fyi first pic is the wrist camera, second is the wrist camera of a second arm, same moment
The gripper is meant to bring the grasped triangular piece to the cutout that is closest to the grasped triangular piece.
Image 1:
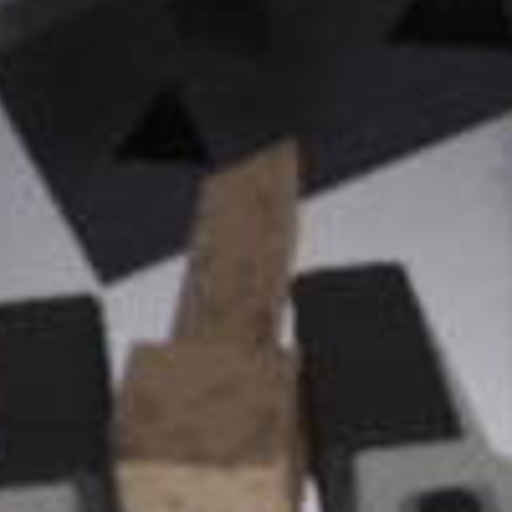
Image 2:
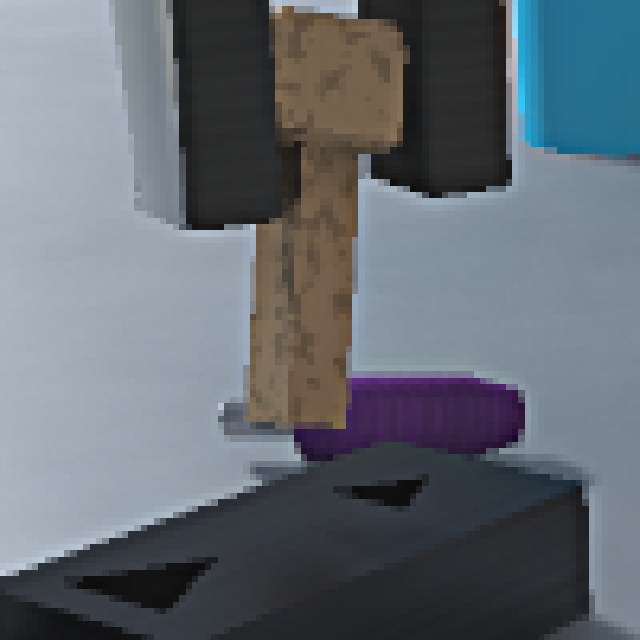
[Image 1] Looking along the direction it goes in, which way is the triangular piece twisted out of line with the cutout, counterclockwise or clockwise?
It's twisted 19° clockwise out of line.
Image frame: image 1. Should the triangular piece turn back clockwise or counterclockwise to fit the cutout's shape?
counterclockwise
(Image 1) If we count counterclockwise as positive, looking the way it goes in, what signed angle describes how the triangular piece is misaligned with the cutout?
-19°
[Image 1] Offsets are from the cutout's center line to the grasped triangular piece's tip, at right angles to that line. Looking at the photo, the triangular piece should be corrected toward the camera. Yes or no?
Yes
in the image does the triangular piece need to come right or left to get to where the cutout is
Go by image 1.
left
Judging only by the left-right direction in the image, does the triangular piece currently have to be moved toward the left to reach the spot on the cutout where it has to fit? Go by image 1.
Yes
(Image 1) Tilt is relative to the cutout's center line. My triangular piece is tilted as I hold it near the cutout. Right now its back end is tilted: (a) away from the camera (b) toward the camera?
a
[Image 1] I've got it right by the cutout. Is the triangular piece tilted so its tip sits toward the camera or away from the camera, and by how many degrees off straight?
Tip toward the camera, 13°
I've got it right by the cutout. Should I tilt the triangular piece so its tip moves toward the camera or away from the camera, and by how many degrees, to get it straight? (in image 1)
Tip away from the camera, 13°
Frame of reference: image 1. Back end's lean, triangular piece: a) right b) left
b
